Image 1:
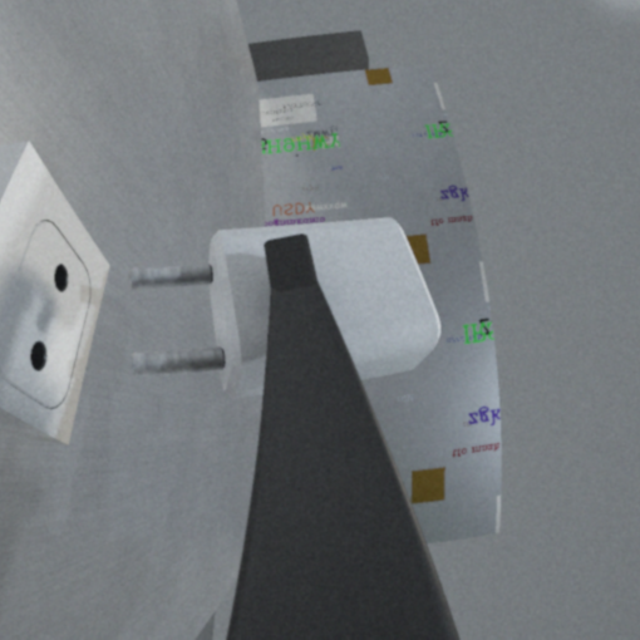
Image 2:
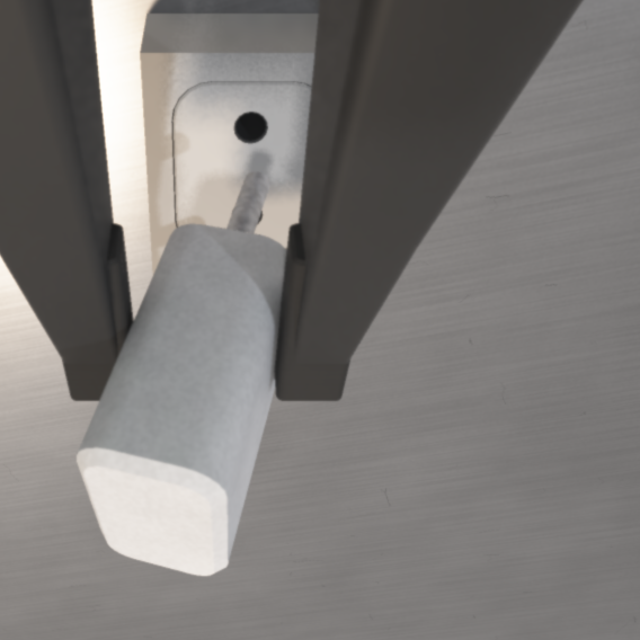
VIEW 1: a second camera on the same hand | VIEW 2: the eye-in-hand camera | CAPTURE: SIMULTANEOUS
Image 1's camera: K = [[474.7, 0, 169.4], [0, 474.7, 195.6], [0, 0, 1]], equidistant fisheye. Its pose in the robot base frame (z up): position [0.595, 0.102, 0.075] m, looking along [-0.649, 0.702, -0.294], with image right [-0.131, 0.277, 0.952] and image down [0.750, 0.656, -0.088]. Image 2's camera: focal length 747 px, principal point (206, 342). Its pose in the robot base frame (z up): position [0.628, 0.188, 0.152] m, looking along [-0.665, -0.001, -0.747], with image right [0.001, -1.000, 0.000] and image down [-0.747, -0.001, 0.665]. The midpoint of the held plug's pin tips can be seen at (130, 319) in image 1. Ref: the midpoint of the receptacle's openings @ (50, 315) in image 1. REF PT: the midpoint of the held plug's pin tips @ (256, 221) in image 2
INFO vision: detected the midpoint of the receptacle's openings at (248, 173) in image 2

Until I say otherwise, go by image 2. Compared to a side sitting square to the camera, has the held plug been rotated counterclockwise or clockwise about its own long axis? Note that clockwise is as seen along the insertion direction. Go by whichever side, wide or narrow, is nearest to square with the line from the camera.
Counterclockwise
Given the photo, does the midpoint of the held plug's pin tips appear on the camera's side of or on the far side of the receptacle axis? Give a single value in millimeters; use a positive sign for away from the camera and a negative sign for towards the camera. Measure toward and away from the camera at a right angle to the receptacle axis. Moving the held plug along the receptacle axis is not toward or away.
-1
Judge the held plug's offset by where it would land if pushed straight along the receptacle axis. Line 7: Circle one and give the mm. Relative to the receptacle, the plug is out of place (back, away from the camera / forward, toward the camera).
Forward, toward the camera, 1 mm
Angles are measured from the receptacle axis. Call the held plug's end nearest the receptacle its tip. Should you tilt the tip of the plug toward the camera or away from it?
away
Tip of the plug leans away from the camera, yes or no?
No
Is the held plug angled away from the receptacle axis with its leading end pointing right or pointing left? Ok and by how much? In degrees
17 degrees right
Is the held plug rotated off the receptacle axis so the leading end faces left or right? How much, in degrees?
17 degrees right
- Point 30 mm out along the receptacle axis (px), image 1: (187, 316)
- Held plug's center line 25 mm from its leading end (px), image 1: (257, 310)
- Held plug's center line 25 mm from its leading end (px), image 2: (219, 330)
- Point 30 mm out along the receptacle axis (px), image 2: (256, 263)
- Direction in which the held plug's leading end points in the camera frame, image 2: [0.27, -0.78, 0.57]
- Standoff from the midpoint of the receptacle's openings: 19 mm
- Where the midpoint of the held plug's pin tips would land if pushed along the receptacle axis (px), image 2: (251, 169)
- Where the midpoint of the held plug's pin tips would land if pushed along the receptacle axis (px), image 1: (48, 318)
